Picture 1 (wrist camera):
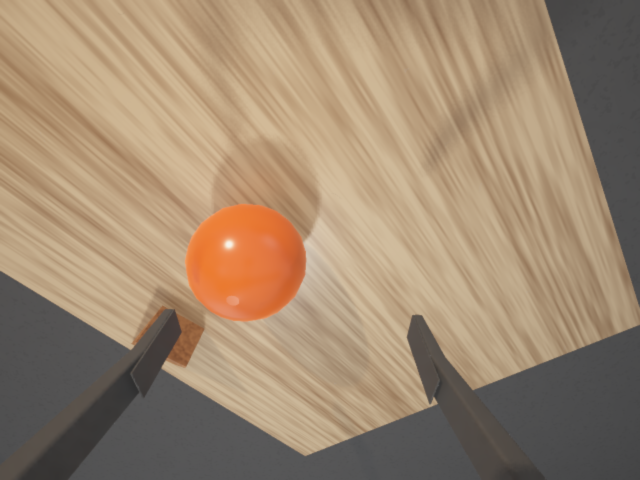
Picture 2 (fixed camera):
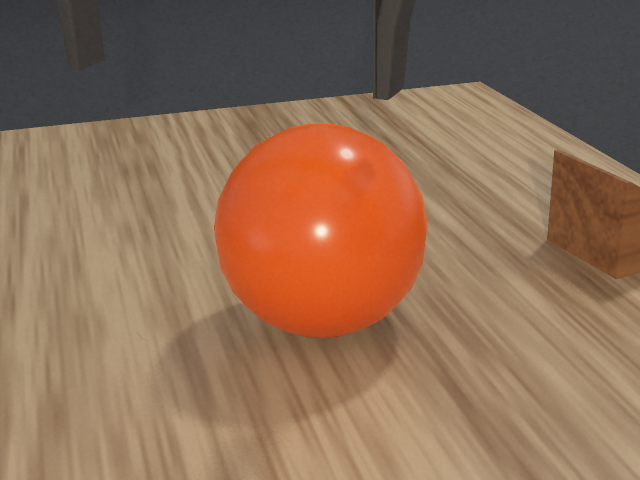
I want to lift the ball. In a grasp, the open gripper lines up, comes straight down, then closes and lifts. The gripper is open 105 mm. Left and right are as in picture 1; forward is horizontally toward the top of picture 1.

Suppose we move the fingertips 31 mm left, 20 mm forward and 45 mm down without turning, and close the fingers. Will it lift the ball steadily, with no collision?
Yes

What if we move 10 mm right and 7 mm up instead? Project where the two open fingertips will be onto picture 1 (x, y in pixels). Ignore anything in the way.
(194, 333) and (437, 338)

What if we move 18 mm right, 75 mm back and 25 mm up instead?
(227, 465) and (433, 470)

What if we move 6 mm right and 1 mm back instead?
(191, 322) and (421, 327)

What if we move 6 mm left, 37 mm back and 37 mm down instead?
(210, 320) and (374, 324)

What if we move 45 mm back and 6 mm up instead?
(194, 393) and (398, 398)

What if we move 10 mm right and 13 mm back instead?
(205, 340) and (425, 345)

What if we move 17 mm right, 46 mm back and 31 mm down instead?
(245, 337) and (410, 341)

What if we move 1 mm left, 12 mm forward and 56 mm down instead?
(213, 238) and (384, 243)
